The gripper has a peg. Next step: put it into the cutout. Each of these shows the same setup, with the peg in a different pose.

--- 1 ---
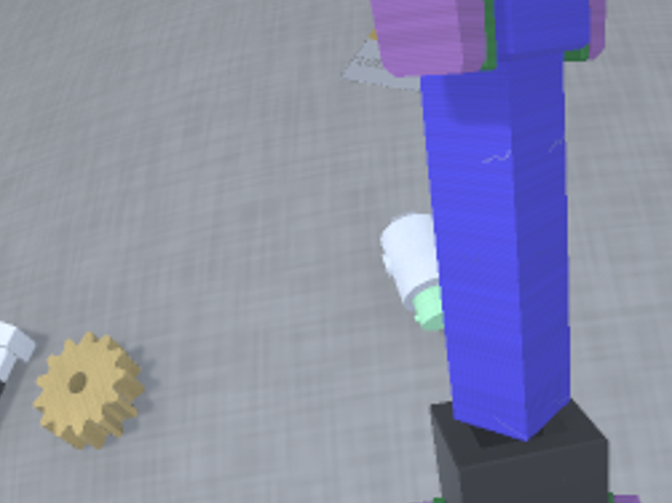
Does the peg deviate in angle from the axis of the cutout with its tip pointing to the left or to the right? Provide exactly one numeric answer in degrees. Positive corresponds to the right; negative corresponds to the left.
-1
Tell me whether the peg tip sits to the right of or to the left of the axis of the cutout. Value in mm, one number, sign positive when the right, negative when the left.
0.1
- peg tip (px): (513, 413)
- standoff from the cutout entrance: 1.5 mm

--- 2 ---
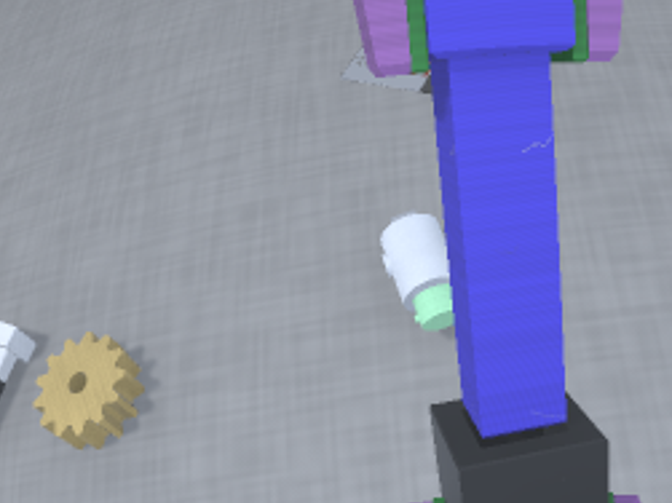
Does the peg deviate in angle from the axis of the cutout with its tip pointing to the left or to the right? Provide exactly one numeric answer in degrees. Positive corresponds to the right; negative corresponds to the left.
0
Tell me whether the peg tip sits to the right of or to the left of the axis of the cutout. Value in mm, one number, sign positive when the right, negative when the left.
0.0
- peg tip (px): (512, 414)
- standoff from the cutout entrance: 1.0 mm

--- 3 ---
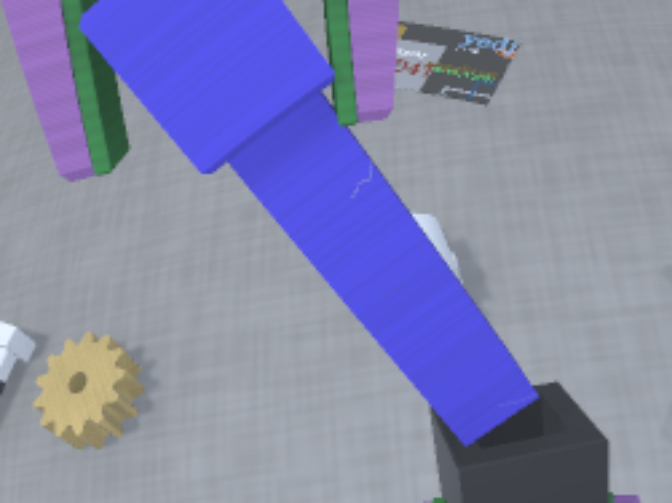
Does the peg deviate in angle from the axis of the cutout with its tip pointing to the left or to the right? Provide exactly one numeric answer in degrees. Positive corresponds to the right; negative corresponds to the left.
26
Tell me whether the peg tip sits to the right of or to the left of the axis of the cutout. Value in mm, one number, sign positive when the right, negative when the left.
-3.4
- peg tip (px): (492, 402)
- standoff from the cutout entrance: 4.0 mm

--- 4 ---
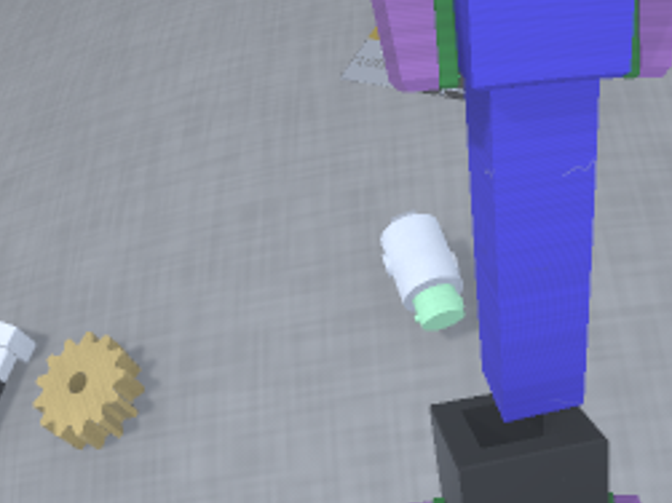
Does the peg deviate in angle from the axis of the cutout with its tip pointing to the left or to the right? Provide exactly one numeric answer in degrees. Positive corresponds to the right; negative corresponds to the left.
-2
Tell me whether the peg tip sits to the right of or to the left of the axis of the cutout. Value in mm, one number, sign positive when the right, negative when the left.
3.6
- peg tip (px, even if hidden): (531, 389)
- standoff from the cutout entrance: 2.4 mm

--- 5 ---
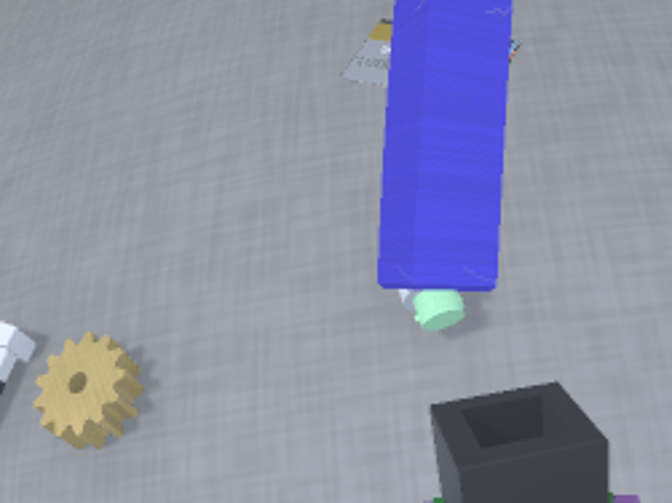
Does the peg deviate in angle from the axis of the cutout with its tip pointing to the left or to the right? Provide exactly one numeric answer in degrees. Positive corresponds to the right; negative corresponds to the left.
-8
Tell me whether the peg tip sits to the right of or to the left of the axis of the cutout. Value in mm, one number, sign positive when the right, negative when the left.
-10.9
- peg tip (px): (435, 289)
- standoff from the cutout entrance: 24.3 mm

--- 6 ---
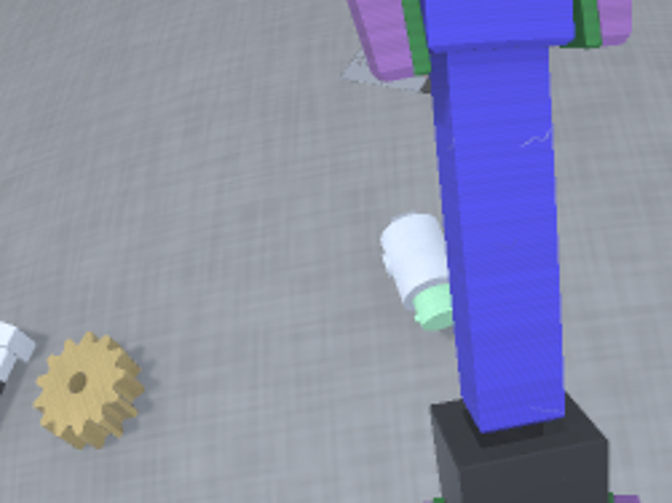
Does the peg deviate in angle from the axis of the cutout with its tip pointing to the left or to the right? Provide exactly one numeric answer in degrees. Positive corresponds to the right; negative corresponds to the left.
0
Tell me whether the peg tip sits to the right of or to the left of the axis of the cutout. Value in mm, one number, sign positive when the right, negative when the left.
-0.2
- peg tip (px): (511, 410)
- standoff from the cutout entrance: 1.9 mm

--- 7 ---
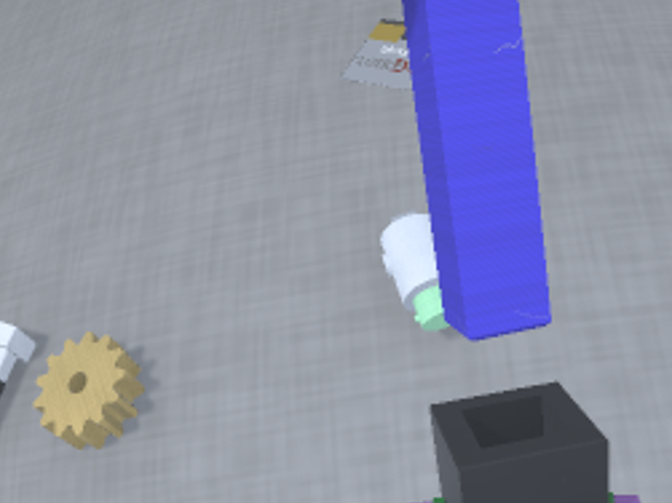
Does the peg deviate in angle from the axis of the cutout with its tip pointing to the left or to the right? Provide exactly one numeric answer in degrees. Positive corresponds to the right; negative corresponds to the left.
2
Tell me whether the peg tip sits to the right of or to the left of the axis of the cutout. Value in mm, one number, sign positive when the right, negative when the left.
-1.6
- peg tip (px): (496, 325)
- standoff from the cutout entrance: 15.6 mm

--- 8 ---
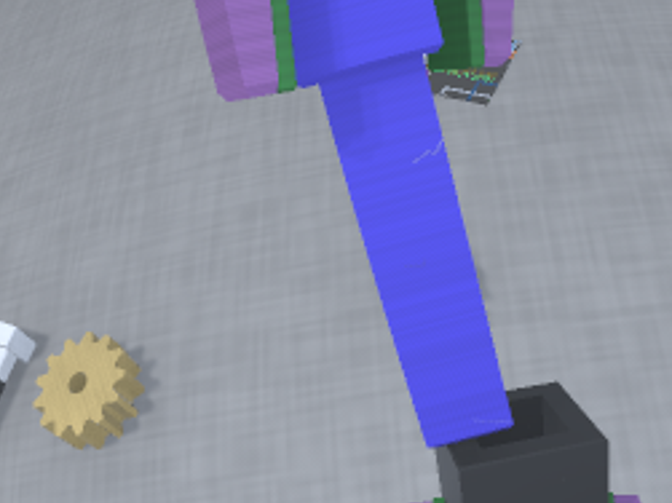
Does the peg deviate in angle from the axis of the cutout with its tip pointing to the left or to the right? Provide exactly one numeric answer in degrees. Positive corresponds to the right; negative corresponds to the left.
8
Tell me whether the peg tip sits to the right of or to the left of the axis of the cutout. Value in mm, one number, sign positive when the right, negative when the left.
-7.9
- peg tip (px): (467, 420)
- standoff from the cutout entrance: 1.5 mm
